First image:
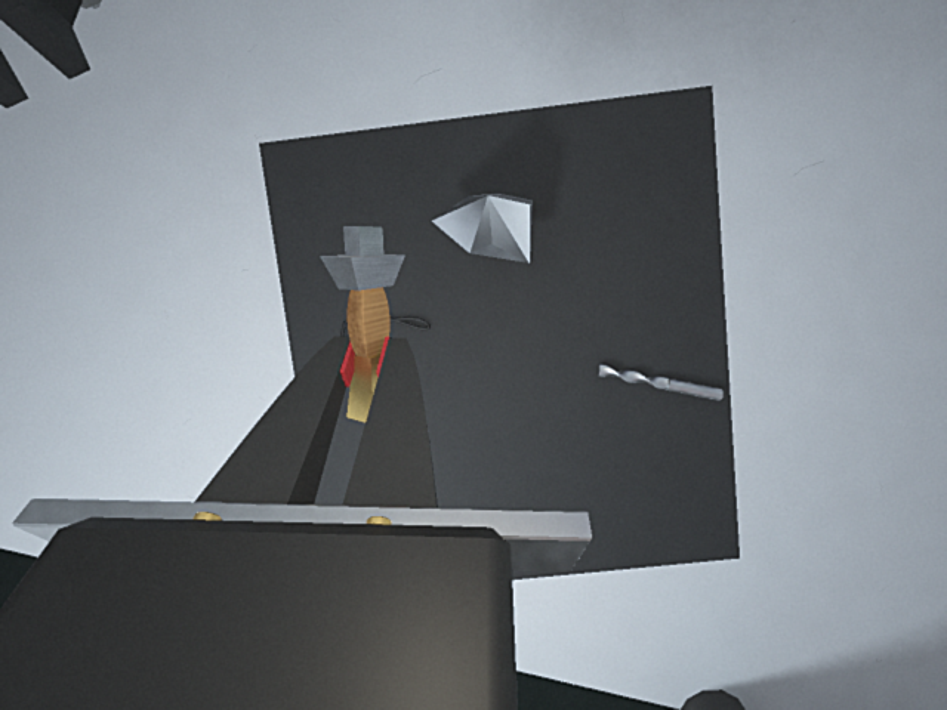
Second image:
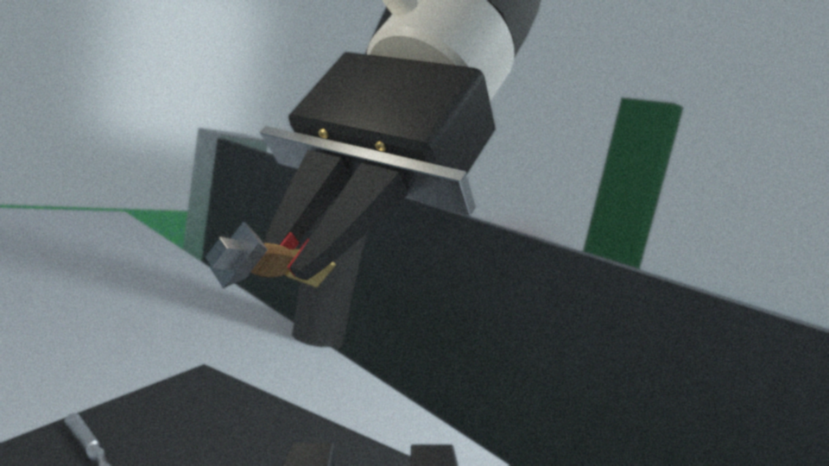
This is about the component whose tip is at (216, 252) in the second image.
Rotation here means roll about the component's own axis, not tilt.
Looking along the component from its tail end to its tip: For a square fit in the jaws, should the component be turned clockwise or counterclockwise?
clockwise
